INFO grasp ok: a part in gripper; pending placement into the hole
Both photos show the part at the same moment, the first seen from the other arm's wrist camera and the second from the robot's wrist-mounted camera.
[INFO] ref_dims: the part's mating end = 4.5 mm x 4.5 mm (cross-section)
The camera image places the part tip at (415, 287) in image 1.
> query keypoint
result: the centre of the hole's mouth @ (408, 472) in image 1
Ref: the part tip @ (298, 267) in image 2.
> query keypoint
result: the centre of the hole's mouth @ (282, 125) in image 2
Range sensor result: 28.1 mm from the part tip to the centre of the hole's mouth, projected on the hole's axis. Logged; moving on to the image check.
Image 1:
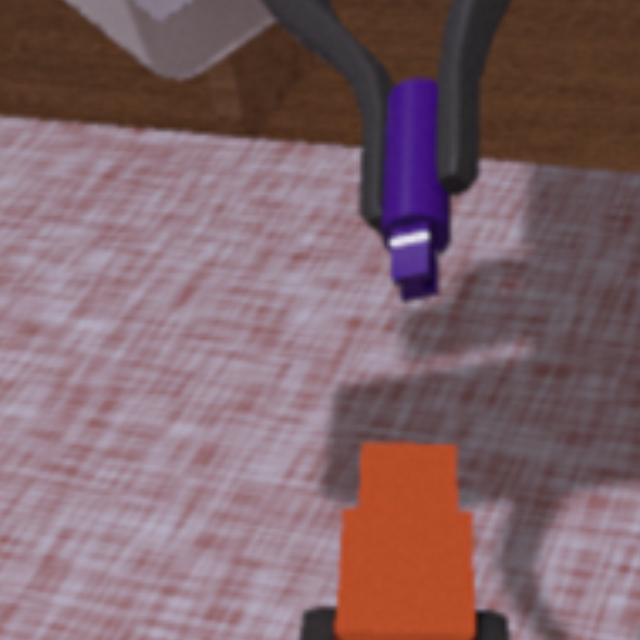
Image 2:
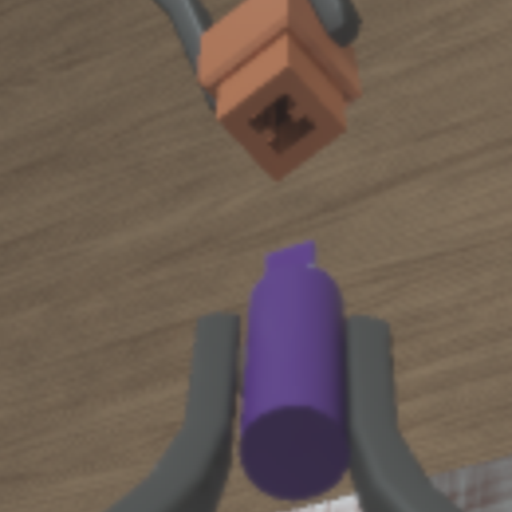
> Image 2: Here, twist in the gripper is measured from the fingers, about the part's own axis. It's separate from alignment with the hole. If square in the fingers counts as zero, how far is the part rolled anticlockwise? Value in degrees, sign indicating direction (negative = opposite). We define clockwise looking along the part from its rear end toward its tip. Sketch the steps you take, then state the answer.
Across its tip, its midline runs from (274, 274) to (321, 260)
Square in the fingers, that would run from (273, 266) to (322, 268)
So it's rolled about 21° anticlockwise
So: 21
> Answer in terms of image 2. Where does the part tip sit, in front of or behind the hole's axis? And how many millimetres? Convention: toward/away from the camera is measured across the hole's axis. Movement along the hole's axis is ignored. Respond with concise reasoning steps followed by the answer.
Image 2: tip at (298, 267), hole at (282, 125)
Image 1: tip at (415, 287), hole at (408, 472)
Let g be the gap along the axis, d the offset away from image 2's camera, and s the offset to the right in image 2
s ≈ 0.7 mm
In image 2 it looks 12.8 mm out along the axis: 0.41 g + 0.91 d = 12.8
In image 1 it looks 21.3 mm out along the axis: 0.79 g - 0.49 d - 0.37 s = 21.3
Solving: g = 28.1 mm, d = 1.4 mm
So: Behind, 1.4 mm
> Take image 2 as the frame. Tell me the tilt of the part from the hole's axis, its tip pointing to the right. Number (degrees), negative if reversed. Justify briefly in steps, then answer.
Tip at (298, 267)
30 mm back along its center line: (294, 448)
If it were straight, that would be at (310, 462)
The difference has a component of 14.8 px to the left
At about 13.5 px/mm, that's 14.8 / 13.5 = 1.1 mm
Its rear end leans asin(1.1 / 30) = 2° that way, so its tip points to the right
So: 2
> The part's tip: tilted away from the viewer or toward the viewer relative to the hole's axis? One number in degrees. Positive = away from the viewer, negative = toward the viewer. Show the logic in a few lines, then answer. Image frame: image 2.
If it were straight, the part would be seen about 29° from end-on
It's seen about 26° from end-on
Its rear end leans 29 - 26 = 3° toward the viewer, so its tip points away from the viewer
So: 3
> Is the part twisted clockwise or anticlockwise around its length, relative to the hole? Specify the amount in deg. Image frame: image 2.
Clockwise, 20°
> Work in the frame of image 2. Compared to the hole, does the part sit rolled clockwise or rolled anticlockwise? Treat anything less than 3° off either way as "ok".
Clockwise
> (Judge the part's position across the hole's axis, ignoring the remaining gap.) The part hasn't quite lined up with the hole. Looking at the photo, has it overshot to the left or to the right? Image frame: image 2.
It has overshot to the right.
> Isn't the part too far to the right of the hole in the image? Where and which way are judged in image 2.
Yes
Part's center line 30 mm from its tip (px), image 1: (419, 108)
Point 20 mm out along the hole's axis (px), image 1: (412, 330)
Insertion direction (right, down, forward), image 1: [-0.01, 0.79, -0.62]
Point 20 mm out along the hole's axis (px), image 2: (287, 213)
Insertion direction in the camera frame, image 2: [-0.02, -0.41, 0.91]
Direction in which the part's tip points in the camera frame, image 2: [0.02, -0.37, 0.93]
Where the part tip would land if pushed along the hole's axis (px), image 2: (289, 136)
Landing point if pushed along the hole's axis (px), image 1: (410, 481)
